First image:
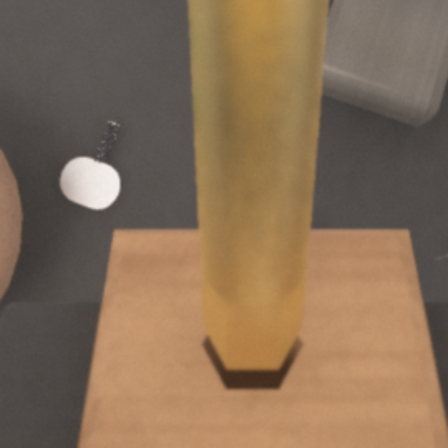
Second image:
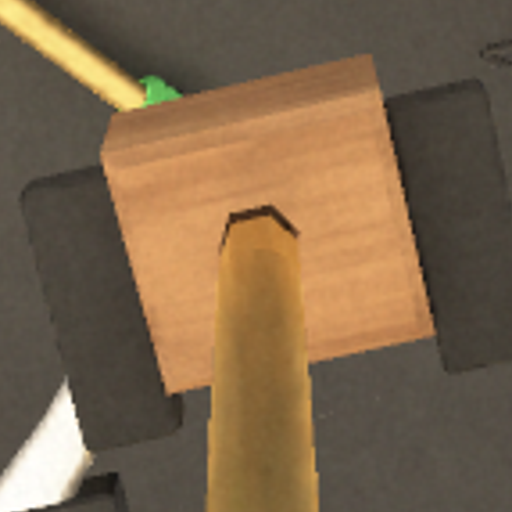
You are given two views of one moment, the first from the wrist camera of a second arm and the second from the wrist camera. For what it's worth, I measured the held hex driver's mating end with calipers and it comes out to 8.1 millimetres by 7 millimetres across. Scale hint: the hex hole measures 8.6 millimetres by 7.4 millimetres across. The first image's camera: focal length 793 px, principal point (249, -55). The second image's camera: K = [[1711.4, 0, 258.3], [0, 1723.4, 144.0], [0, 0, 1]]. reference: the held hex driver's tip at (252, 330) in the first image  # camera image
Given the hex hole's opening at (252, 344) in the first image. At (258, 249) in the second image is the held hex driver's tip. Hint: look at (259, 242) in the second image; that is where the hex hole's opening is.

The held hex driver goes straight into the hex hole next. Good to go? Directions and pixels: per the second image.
Yes. It's lined up and straight, so slide it straight in.
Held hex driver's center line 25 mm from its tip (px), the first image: (256, 115)
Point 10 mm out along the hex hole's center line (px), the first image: (252, 272)
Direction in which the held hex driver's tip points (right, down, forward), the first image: [-0.01, 0.83, 0.56]
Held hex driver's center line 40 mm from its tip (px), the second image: (261, 437)
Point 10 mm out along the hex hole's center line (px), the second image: (258, 280)
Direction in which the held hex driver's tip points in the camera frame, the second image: [0.00, -0.30, 0.95]
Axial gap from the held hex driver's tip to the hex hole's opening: 2 mm
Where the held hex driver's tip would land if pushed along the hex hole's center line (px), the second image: (259, 242)
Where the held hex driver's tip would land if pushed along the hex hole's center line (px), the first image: (252, 343)
